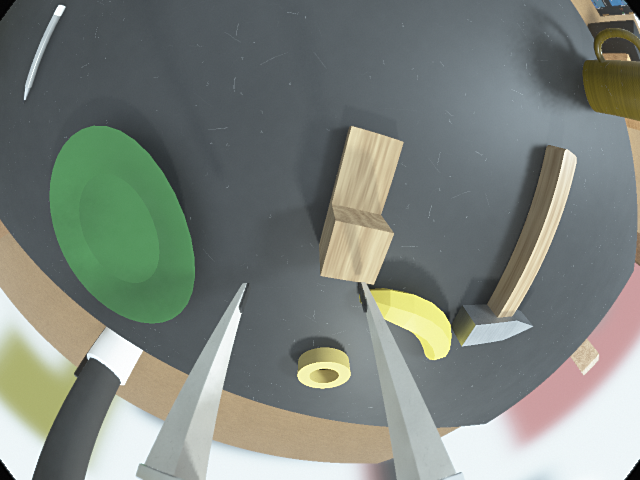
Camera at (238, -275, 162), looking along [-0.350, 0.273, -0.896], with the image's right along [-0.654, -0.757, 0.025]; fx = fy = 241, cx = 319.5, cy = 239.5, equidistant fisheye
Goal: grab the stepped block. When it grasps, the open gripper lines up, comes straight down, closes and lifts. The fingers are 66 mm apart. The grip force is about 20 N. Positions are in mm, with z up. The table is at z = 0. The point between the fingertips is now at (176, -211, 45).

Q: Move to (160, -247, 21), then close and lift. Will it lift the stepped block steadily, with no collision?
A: Yes.
